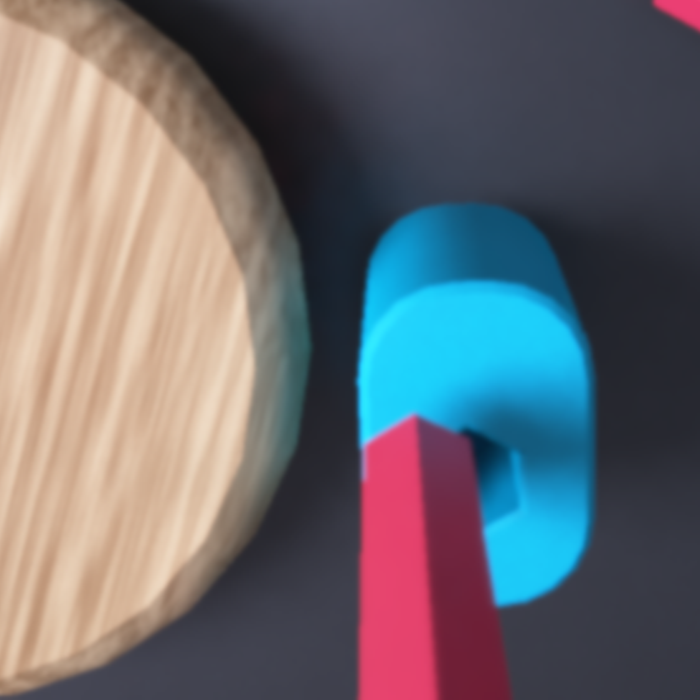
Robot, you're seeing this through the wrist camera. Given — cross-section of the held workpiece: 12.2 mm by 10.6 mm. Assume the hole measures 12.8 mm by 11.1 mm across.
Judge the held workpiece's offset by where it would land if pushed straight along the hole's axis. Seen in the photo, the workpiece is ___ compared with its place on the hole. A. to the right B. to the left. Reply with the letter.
B
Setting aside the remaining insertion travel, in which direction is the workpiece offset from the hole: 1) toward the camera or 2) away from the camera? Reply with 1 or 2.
1
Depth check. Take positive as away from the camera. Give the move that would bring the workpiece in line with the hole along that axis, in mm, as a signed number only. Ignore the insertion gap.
+6.4
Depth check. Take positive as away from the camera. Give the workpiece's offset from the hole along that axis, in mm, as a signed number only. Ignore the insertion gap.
-6.4
